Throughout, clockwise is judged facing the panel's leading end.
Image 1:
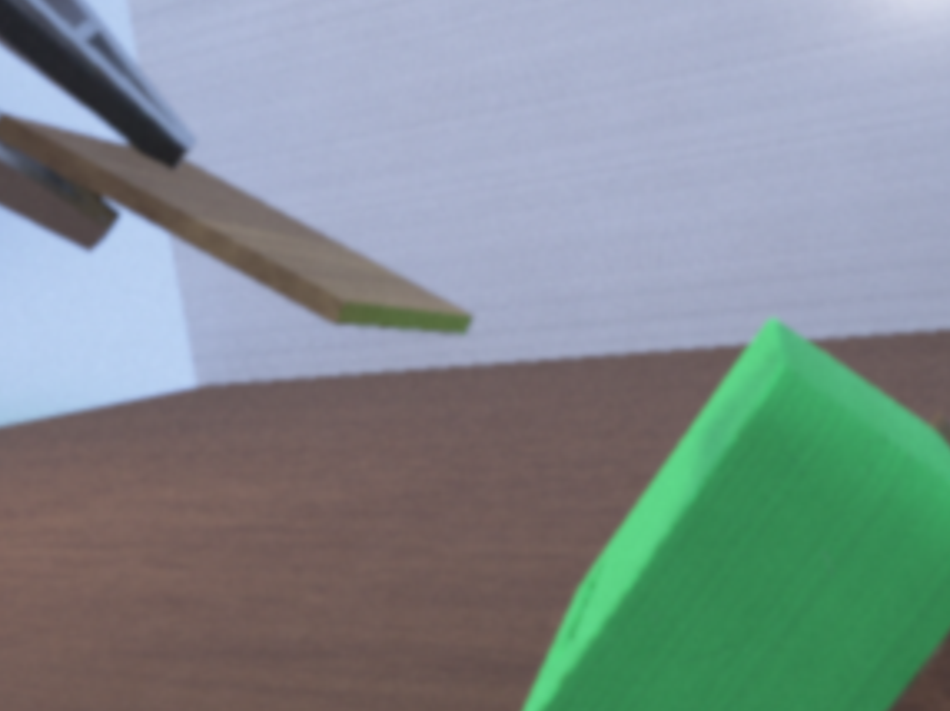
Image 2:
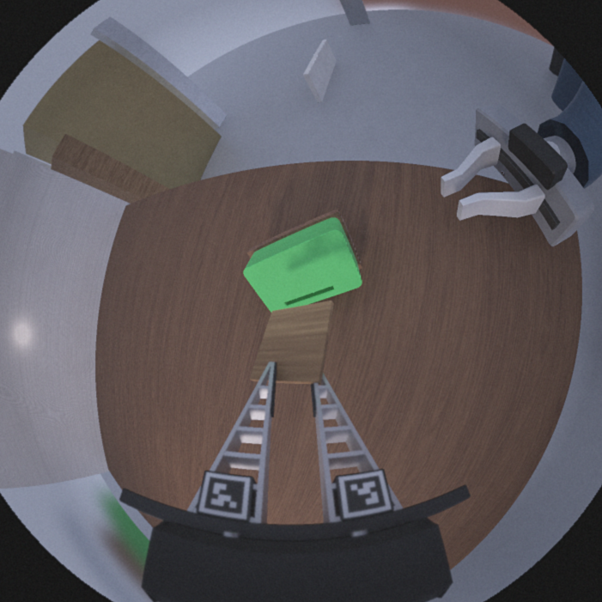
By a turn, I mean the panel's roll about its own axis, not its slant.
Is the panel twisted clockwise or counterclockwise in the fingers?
clockwise
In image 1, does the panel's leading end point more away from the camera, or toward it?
toward
